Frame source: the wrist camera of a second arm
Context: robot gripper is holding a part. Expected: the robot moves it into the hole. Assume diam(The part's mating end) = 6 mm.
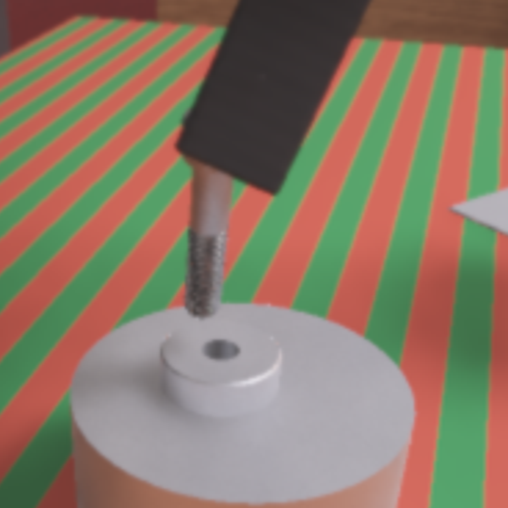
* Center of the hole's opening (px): (220, 349)
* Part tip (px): (201, 305)
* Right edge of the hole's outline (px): (239, 350)
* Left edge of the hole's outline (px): (201, 349)
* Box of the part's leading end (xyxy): [184, 291, 219, 319]
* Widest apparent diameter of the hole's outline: 39 px
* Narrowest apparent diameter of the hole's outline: 21 px
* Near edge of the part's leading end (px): (200, 319)
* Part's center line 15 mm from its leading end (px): (207, 242)
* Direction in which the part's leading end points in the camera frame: [0.00, 0.56, 0.83]
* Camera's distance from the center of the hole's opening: 14.8 cm
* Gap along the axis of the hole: 7.9 mm
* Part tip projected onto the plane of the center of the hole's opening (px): (200, 346)
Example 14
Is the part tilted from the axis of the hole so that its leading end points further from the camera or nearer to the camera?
Further
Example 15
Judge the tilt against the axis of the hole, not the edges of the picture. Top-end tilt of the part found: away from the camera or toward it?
The top end is tilted 22° toward the camera.
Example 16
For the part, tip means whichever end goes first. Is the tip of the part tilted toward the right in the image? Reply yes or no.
no
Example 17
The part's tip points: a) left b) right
a
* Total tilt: 22°
